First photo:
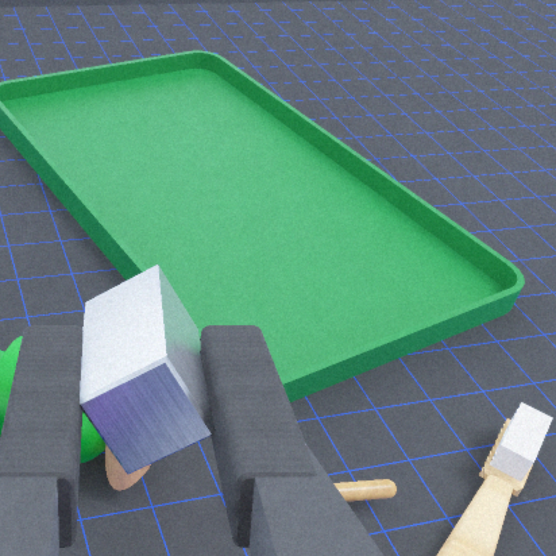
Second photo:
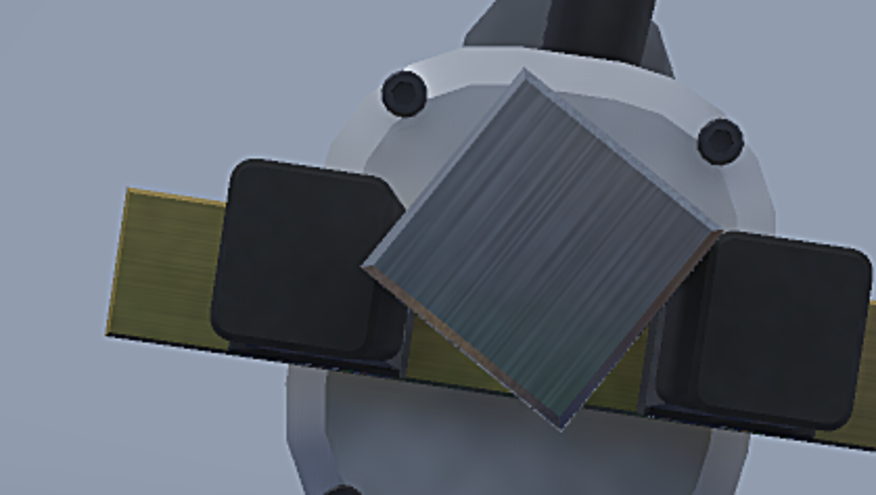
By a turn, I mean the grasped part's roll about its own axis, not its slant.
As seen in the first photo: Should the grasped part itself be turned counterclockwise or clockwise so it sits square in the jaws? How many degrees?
31° clockwise

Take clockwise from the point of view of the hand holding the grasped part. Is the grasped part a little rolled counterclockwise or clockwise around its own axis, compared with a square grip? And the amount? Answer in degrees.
31° counterclockwise

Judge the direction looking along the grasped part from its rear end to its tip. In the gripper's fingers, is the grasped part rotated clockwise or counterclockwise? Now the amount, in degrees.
31° counterclockwise

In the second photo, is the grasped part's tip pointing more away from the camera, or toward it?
toward
